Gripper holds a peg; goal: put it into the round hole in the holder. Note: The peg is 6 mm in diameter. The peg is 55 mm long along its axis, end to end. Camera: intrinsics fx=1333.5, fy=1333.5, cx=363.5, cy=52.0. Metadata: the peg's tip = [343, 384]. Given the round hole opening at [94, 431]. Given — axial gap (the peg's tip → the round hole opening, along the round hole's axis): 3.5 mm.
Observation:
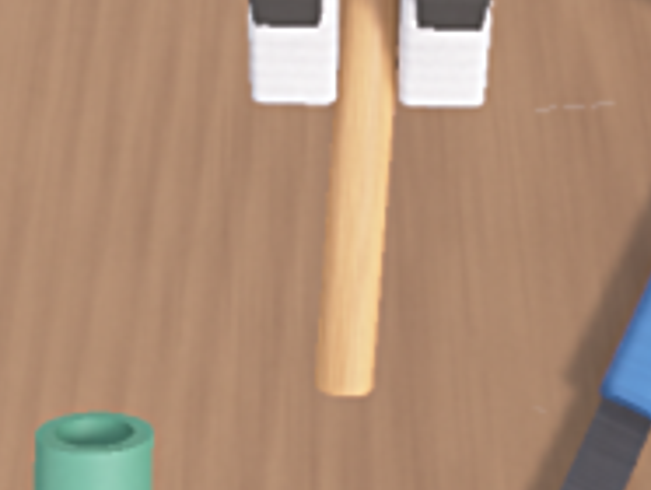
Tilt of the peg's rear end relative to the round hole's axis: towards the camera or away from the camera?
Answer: Towards

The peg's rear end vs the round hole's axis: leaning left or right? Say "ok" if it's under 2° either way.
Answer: ok

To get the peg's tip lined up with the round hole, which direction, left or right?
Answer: Left

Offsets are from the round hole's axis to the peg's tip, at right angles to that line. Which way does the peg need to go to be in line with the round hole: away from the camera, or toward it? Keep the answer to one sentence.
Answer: It needs to go toward the camera.
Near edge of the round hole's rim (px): [90, 446]
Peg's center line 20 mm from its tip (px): [357, 199]
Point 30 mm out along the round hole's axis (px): [104, 132]
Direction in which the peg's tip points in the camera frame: [-0.07, 0.99, 0.13]
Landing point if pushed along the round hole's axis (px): [341, 417]
